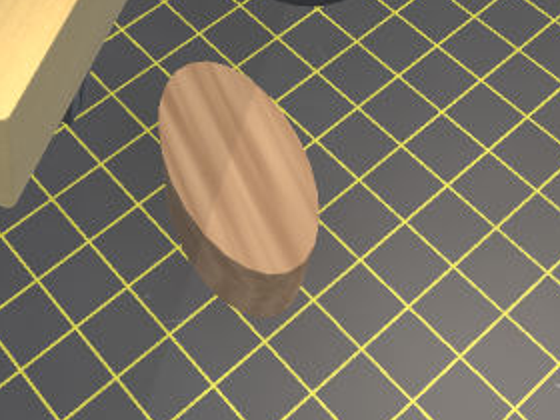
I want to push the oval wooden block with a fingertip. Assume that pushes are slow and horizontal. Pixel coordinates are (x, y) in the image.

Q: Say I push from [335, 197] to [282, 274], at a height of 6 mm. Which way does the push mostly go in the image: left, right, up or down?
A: down

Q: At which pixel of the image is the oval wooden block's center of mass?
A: [233, 190]

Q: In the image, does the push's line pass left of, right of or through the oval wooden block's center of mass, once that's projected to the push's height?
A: Right of it

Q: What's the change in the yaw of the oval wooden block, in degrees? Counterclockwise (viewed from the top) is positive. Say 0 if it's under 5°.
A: -29
